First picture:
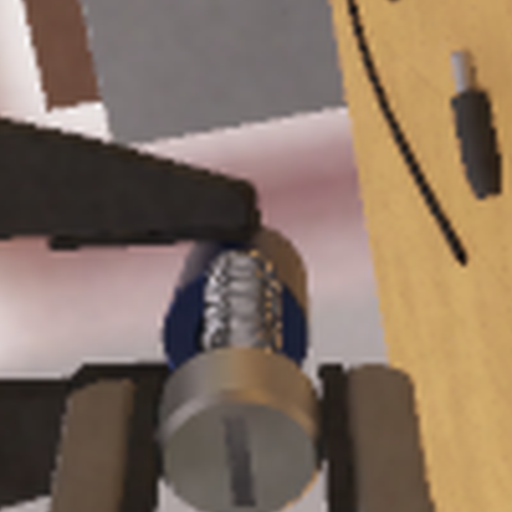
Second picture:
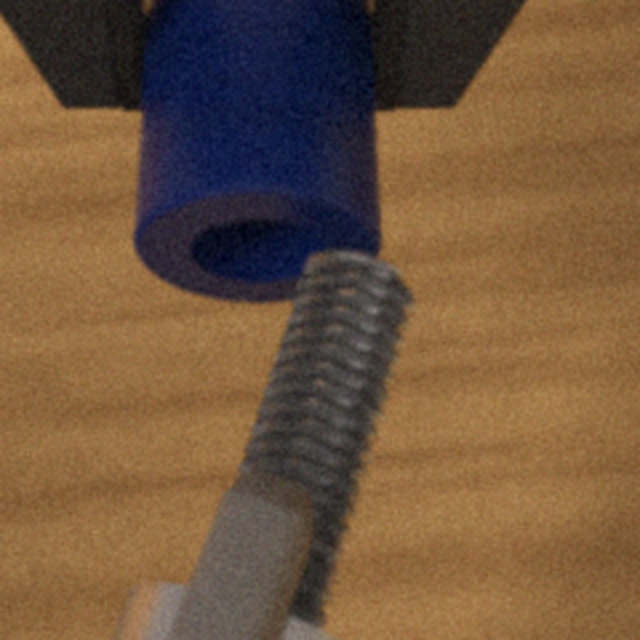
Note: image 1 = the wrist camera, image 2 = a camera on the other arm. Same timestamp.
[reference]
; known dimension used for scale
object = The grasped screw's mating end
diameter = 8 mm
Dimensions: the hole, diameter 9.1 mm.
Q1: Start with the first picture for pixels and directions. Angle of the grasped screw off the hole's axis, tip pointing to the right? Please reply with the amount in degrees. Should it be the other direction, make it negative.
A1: -4
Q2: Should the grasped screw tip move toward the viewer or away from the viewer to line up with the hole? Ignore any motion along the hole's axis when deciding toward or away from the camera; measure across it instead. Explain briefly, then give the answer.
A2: The first picture: tip at (242, 279), hole at (235, 338)
The second picture: tip at (362, 278), hole at (257, 252)
Let g be the gap along the axis, d the offset away from the first picture's camera, and s the offset to the right in the first picture
s ≈ -0.3 mm
In the first picture it looks -6.5 mm out along the axis: 0.29 g + 0.96 d = -6.5
In the second picture it looks 1.7 mm out along the axis: 0.89 g - 0.11 d + 0.45 s = 1.7
Solving: g = 1.2 mm, d = -7.1 mm
Answer: away
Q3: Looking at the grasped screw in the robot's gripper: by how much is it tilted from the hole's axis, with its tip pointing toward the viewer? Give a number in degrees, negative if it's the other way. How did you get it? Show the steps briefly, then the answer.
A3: If it were straight, the grasped screw would be seen about 14° from end-on
It's seen about 32° from end-on
Its back end leans 32 - 14 = 18° away from the viewer, so its tip points toward the viewer
Answer: 18
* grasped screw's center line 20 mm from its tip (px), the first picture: (240, 388)
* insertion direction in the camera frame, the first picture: [-0.01, -0.23, 0.97]
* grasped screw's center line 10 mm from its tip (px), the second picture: (320, 416)
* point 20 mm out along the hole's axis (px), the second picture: (256, 559)
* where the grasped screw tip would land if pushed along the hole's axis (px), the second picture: (362, 262)
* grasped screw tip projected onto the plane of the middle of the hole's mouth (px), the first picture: (242, 276)
